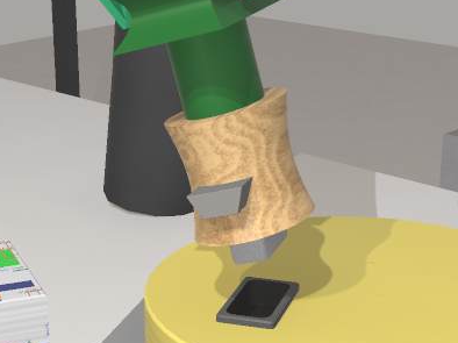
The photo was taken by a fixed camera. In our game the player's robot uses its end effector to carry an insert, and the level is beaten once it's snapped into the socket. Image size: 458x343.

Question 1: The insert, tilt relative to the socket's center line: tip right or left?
Right

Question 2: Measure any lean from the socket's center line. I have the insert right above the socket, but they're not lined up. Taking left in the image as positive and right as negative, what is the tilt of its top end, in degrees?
14.4°

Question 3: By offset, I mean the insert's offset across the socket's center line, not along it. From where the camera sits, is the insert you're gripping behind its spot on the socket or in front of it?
In front

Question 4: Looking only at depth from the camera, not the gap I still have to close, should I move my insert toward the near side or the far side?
Toward the far side.

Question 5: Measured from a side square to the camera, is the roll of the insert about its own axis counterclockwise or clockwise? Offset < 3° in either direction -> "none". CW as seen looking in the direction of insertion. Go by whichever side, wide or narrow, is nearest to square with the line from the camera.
Clockwise

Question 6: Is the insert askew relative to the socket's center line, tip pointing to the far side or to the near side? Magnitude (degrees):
Near side, 5.8°

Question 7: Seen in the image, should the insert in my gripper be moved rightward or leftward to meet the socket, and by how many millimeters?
Leftward, 0.6 mm
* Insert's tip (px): x=261, y=249
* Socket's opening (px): x=258, y=298
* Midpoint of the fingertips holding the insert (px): x=199, y=8
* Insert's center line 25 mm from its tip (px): x=237, y=153
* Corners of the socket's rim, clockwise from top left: x=249, y=278, x=292, y=283, x=268, y=319, x=223, y=313
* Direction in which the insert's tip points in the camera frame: [0.26, 0.94, 0.22]
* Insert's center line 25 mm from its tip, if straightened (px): x=263, y=153
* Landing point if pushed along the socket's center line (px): x=261, y=301
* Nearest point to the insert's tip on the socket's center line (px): x=259, y=246
